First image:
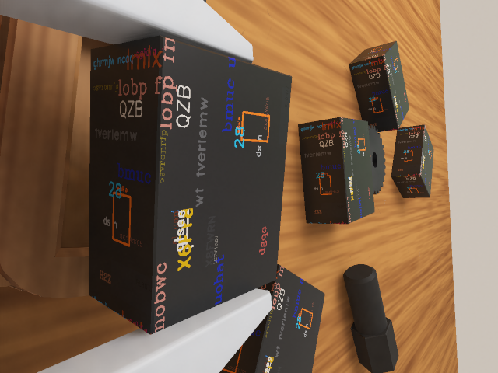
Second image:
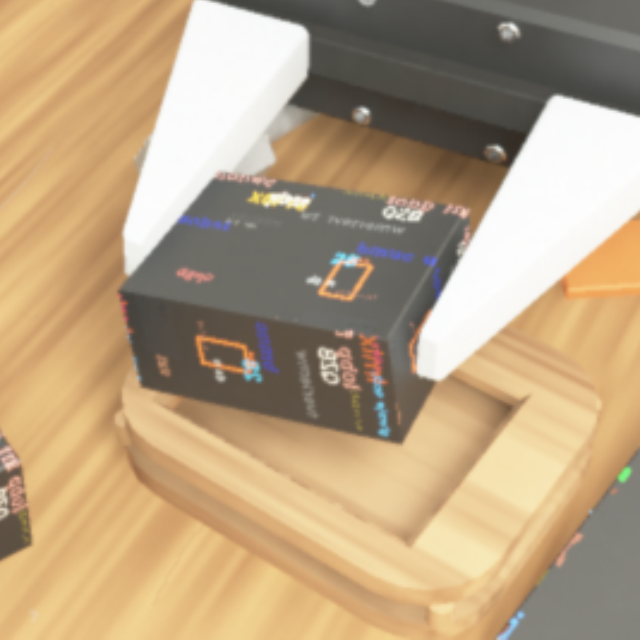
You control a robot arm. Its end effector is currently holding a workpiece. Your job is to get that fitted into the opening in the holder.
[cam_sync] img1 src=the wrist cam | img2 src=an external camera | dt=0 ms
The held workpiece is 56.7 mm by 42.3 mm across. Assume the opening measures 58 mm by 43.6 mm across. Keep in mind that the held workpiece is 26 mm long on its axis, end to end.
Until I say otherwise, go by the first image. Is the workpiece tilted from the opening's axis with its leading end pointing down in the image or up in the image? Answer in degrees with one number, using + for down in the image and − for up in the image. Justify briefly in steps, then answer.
Leading end at [163, 174]
20 mm back along its center line: [215, 183]
If it were straight, that would be at [217, 168]
The difference has a component of 14.2 px down in the image
At about 4.15 px/mm, that's 14.2 / 4.15 = 3.4 mm
Its back end leans asin(3.4 / 20) = 10° that way, so its leading end points up in the image
Answer: -10
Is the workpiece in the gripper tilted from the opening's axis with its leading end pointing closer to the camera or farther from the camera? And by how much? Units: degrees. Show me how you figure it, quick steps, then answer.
Leading end at [163, 174]
20 mm back along its center line: [215, 183]
If it were straight, that would be at [217, 168]
The difference has a component of 3.6 px closer to the camera
At about 2.81 px/mm, that's 3.6 / 2.81 = 1.3 mm
Its back end leans asin(1.3 / 20) = 4° that way, so its leading end points farther from the camera
Answer: 4 degrees farther
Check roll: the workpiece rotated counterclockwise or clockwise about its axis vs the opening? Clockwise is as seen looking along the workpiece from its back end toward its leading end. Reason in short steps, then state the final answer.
Across its leading end, its midline runs from [160, 273] to [167, 67]
Matched to the opening, that would run from [144, 276] to [183, 73]
So it's rolled about 11° counterclockwise
Answer: Counterclockwise
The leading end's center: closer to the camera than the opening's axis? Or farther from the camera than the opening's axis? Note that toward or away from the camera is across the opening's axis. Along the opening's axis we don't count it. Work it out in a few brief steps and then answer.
The first image: leading end at [163, 174], opening at [149, 147]
The second image: leading end at [311, 348], opening at [343, 395]
Let g be the gap along the axis, d the offset away from the first image's camera, and s the offset downward in the first image
s ≈ 8.0 mm
In the first image it looks 2.2 mm out along the axis: 0.62 g + 0.78 d - 0.04 s = 2.2
In the second image it looks 9.2 mm out along the axis: 0.67 g - 0.71 d + 0.2 s = 9.2
Solving: g = 8.0 mm, d = -3.1 mm
Answer: Closer
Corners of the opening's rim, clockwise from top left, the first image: [88, 18], [207, 79], [197, 247], [64, 248]
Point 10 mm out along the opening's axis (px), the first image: [172, 143]
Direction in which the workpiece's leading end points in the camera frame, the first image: [-0.77, -0.13, 0.63]
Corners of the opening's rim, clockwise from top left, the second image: [165, 398], [290, 277], [520, 393], [406, 536]
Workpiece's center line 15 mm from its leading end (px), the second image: [302, 289]
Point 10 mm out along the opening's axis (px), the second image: [345, 361]
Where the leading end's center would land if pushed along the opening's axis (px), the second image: [311, 375]
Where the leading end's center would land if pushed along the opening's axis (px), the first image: [145, 175]
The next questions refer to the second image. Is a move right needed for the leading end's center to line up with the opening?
Yes
